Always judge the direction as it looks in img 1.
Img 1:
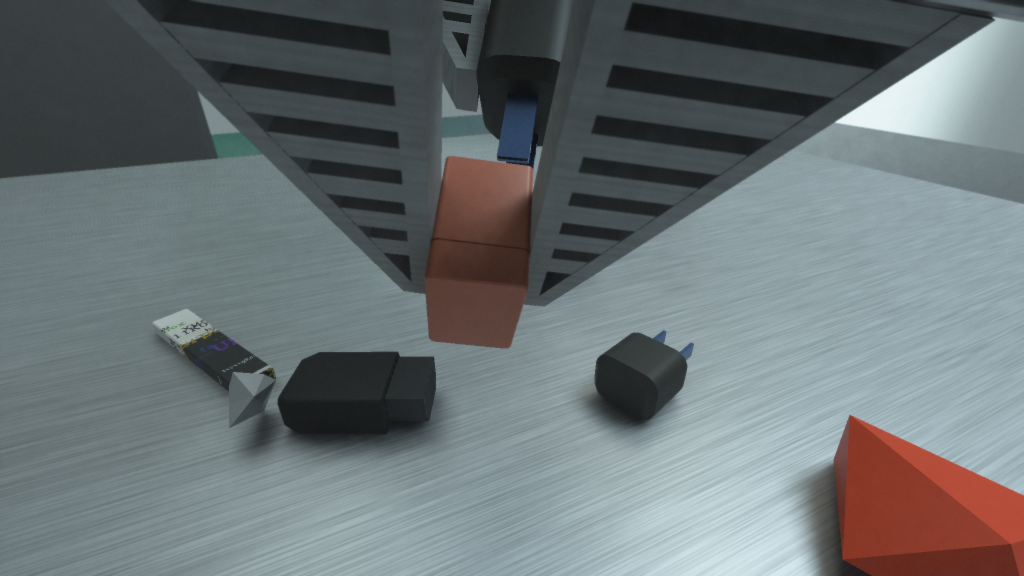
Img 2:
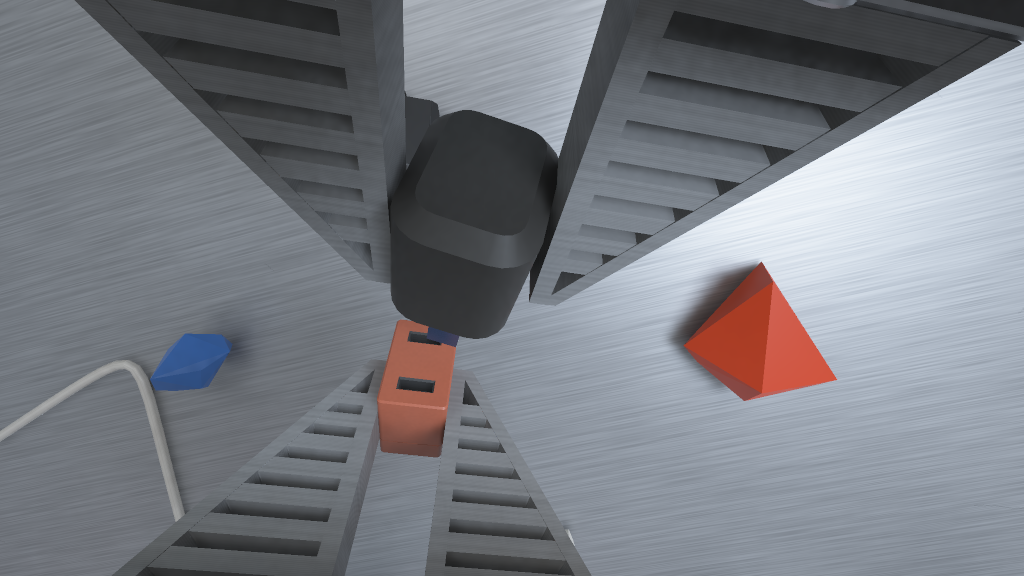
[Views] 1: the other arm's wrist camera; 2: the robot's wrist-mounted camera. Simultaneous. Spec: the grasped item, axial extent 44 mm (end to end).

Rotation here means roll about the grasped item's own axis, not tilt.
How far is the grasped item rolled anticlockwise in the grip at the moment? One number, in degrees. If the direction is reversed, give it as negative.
+9
